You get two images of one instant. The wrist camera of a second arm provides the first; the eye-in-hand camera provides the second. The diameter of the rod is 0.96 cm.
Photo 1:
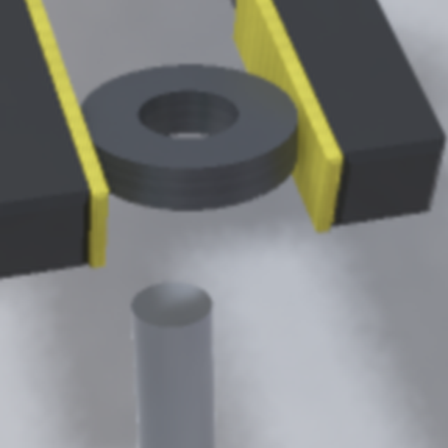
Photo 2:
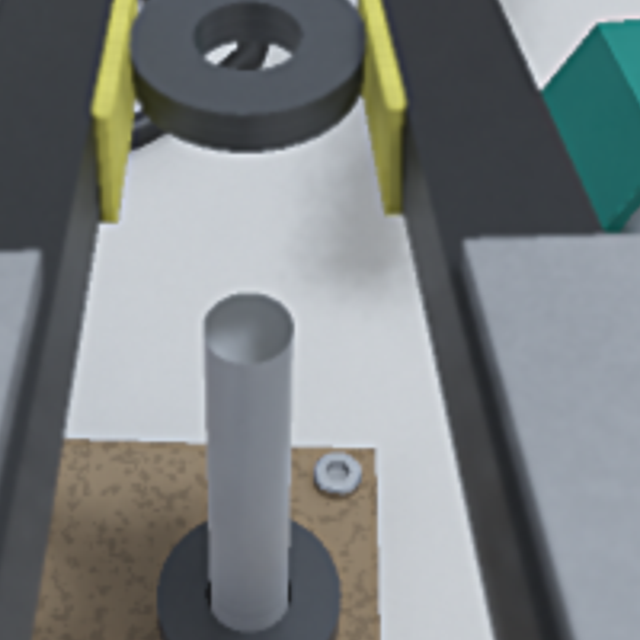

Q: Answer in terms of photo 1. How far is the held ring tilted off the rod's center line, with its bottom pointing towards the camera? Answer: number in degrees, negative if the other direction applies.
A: 1
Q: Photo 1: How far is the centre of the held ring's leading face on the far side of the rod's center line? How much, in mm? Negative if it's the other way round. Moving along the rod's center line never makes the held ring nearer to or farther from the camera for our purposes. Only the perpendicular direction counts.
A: -10.1
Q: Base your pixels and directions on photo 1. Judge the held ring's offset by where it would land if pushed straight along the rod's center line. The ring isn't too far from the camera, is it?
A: No, it isn't.
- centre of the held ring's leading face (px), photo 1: [189, 157]
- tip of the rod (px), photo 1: [171, 304]
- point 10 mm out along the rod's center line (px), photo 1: [169, 232]
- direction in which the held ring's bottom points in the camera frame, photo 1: [-0.02, 0.81, 0.58]
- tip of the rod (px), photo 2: [248, 327]
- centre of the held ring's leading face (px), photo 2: [248, 75]
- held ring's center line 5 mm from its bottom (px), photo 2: [247, 36]
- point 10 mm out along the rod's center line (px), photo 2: [248, 261]
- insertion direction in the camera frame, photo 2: [-0.01, 0.80, 0.60]
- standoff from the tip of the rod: 25.6 mm
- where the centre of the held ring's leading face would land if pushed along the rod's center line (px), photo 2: [249, 253]
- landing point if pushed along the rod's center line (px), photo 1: [194, 353]
